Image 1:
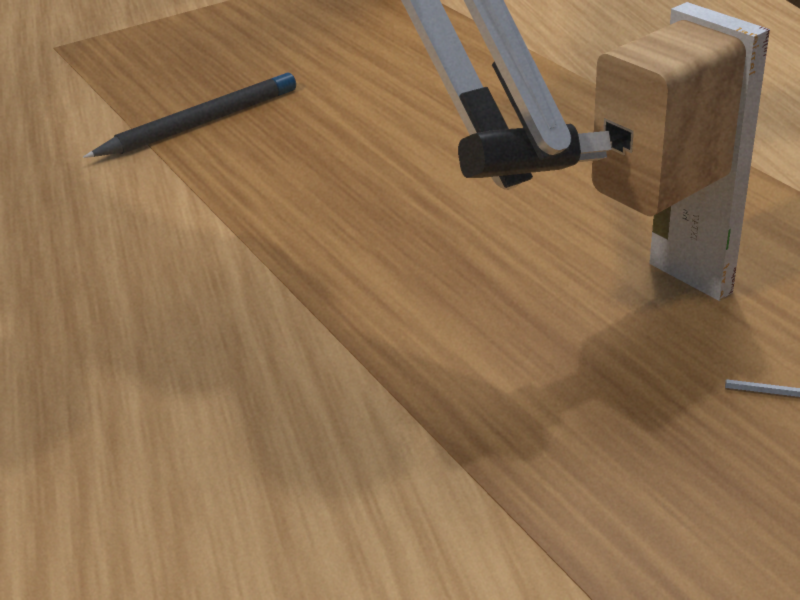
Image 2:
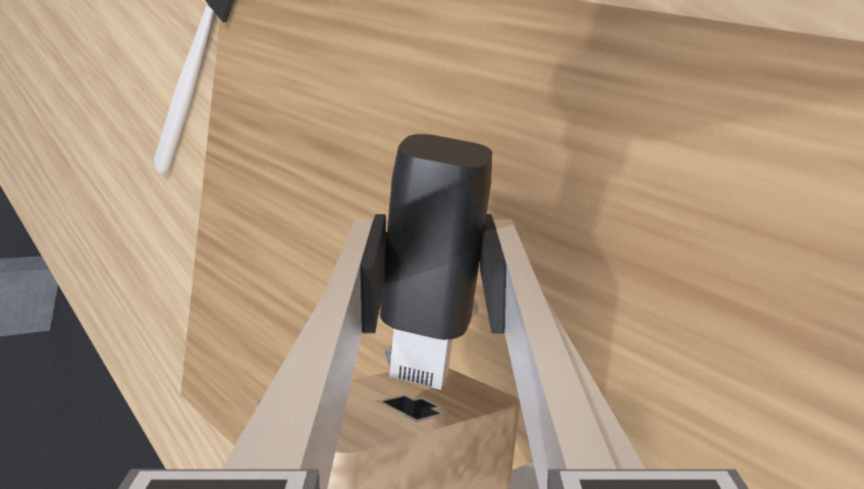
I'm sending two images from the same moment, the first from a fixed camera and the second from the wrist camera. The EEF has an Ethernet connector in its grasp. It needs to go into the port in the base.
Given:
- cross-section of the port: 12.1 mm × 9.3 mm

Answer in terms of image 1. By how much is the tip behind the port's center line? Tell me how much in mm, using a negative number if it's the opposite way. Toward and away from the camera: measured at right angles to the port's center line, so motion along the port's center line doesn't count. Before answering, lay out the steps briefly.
Image 1: tip at (601, 143), port at (618, 135)
Image 2: tip at (418, 375), port at (410, 407)
Let g be the gap along the axis, d the offset away from image 1's camera, and s the offset downward in image 1
s ≈ -0.2 mm
In image 1 it looks 6.5 mm out along the axis: 0.74 g + 0.67 d = 6.5
In image 2 it looks 1.1 mm across the axis (right is positive): 0.99 d + 0.13 s = 1.1
Solving: g = 7.8 mm, d = 1.1 mm
=> 1.1

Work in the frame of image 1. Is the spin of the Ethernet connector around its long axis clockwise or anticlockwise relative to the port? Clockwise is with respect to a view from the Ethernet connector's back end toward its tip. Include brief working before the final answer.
Across its tip, its midline runs from (599, 131) to (603, 155)
Matched to the port, that would run from (603, 131) to (598, 154)
So it's rolled about 34° anticlockwise
=> anticlockwise

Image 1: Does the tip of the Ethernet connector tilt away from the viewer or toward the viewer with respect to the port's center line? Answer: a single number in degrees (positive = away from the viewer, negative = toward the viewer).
-3

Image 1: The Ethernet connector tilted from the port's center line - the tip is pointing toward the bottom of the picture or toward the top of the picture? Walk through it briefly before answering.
Tip at (601, 143)
50 mm back along its center line: (479, 155)
If it were straight, that would be at (497, 194)
The difference has a component of 43.2 px toward the top of the picture
At about 2.99 px/mm, that's 43.2 / 2.99 = 14.4 mm
Its back end leans asin(14.4 / 50) = 17° that way, so its tip points toward the bottom of the picture
=> down
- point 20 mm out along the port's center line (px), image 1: (578, 154)
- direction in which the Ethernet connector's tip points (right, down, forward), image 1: [0.90, -0.14, 0.42]
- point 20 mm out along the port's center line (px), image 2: (418, 320)
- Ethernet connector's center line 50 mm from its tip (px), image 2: (443, 164)
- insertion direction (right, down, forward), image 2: [-0.09, 0.98, 0.18]
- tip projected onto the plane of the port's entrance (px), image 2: (415, 408)
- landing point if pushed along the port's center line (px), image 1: (615, 136)

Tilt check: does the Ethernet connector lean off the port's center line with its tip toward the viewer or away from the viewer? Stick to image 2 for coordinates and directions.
away

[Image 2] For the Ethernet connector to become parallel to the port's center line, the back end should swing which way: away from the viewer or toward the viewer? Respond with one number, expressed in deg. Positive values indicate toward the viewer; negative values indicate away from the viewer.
-17

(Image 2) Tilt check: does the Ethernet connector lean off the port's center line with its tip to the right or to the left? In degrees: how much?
left, 1°

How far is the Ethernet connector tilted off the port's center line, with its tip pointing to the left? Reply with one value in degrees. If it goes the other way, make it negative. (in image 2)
1
